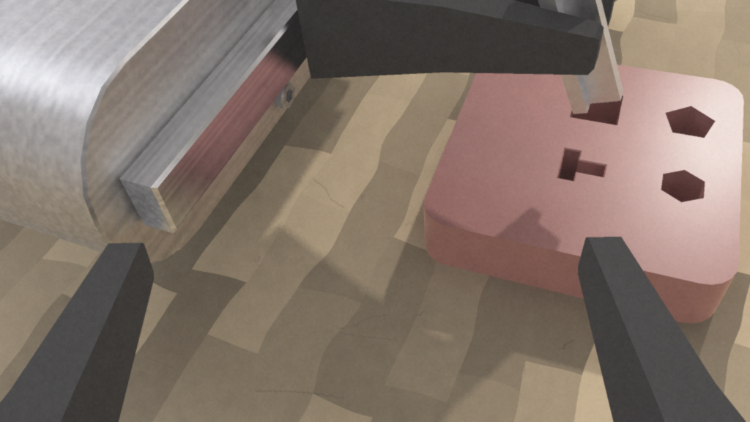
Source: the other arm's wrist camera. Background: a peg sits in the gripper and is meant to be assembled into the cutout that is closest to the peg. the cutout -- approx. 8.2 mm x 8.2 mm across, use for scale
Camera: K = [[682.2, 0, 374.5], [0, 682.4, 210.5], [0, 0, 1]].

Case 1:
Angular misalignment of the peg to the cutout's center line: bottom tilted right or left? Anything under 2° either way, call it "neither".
right

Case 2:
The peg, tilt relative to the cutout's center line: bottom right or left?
right

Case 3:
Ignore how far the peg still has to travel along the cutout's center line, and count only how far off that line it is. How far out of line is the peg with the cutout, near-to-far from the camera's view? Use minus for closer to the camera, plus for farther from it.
+1.1 mm

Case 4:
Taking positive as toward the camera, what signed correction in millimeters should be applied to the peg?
+1.1 mm
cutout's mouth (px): (582, 166)
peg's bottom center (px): (599, 99)
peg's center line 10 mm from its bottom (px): (587, 53)
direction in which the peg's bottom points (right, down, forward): [0.41, 0.67, 0.61]

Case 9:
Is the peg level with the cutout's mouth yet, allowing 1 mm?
no
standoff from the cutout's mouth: 16.1 mm
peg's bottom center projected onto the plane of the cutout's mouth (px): (585, 163)
